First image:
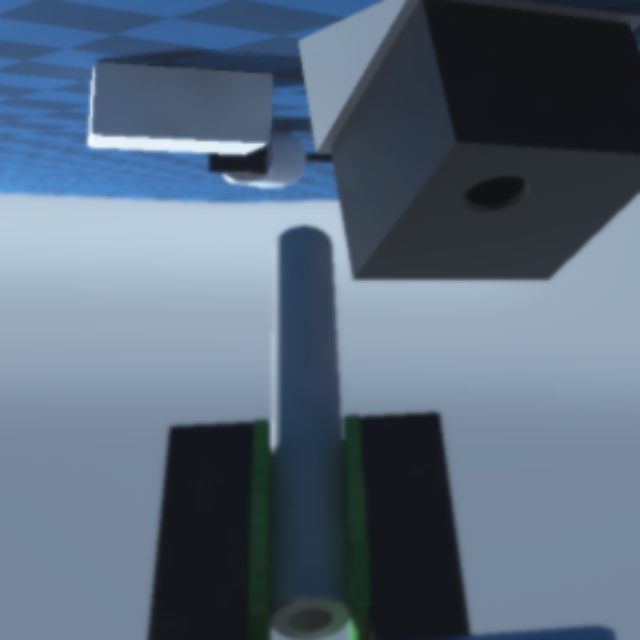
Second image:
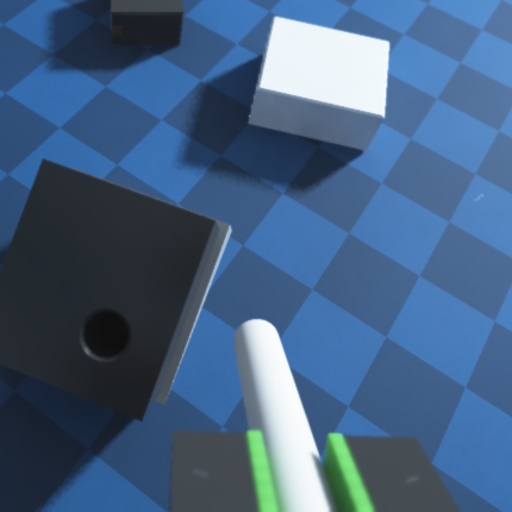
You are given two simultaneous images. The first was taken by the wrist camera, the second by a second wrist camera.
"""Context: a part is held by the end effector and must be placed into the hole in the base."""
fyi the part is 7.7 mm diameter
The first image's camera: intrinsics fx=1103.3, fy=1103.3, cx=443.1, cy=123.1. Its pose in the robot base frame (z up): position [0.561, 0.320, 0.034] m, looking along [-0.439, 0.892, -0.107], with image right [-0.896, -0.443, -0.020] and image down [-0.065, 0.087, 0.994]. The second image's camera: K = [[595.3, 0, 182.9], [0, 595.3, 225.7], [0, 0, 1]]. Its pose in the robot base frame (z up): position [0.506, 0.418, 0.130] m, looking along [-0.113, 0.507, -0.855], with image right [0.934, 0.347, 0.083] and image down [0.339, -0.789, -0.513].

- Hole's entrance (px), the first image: (496, 194)
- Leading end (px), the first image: (303, 247)
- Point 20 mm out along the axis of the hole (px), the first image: (530, 330)
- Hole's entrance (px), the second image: (105, 335)
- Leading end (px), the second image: (255, 340)
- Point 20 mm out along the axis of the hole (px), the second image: (74, 349)
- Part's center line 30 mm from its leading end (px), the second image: (285, 455)
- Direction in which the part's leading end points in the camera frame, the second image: [0.00, -0.29, 0.96]
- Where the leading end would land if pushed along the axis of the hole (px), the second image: (255, 337)
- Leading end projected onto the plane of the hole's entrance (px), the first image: (299, 222)

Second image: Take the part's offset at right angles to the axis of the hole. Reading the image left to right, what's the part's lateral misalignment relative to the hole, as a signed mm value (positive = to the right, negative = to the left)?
+27 mm

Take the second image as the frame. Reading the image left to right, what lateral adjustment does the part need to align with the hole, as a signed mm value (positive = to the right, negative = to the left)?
-27 mm

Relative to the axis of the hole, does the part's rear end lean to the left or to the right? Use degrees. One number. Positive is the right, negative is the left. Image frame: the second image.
5

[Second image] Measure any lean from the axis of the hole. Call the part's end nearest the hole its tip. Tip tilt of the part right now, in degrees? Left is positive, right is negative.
+5°

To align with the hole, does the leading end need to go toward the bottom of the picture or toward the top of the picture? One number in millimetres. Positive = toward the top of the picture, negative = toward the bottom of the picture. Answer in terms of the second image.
0

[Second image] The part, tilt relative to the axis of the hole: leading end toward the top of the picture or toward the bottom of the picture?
Up
